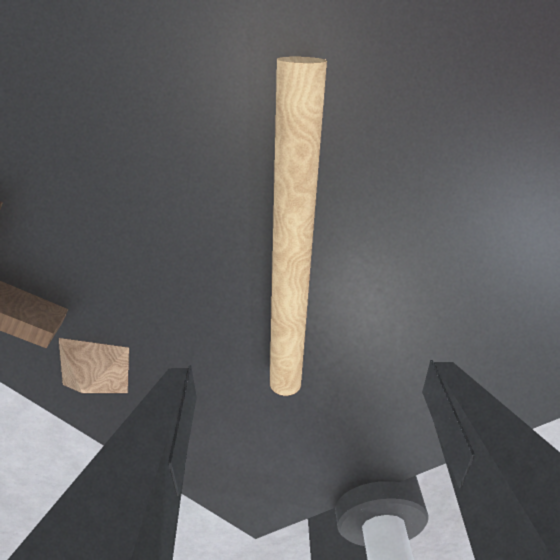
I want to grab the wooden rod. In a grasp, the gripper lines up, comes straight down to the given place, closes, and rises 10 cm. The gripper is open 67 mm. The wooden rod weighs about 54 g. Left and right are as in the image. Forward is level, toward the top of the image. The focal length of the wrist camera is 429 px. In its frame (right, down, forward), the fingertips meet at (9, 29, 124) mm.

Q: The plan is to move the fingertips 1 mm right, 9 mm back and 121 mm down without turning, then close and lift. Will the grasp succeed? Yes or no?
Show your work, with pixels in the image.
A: Open fingertips: (230, 221) and (355, 219)
Their height above the table: 25 mm
Way in: clear.
Between the pads: nothing. They close 2 mm short of it.
Answer: No

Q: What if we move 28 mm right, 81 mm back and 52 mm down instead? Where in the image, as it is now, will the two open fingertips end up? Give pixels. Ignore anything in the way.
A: (283, 415) and (418, 412)
